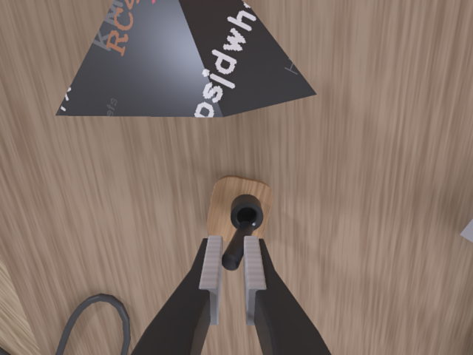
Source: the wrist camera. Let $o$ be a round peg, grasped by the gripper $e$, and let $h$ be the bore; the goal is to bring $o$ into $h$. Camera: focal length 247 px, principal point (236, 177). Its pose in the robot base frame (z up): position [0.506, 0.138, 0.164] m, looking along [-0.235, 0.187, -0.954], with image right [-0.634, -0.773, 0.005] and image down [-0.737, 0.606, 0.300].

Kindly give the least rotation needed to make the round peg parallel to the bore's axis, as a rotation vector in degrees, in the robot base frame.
[13, -9, 0]
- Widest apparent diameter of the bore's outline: 20 px
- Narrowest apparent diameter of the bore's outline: 18 px
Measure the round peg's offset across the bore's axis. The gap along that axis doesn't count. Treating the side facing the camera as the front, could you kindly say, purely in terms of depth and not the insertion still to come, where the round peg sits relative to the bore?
Behind it
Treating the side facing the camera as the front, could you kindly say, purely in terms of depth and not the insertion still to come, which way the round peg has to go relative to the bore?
Toward the front
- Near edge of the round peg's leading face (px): (246, 221)
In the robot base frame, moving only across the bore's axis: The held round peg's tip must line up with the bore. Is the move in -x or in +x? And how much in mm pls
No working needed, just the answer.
+x, 3.1 mm
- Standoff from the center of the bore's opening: 2.8 mm
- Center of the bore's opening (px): (246, 217)
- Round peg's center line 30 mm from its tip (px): (229, 262)
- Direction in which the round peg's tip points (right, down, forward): [0.27, -0.31, 0.91]
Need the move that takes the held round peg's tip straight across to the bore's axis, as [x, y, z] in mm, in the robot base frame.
[3.1, -2.8, 0.0]
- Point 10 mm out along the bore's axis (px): (247, 226)
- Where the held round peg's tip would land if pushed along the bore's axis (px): (246, 224)
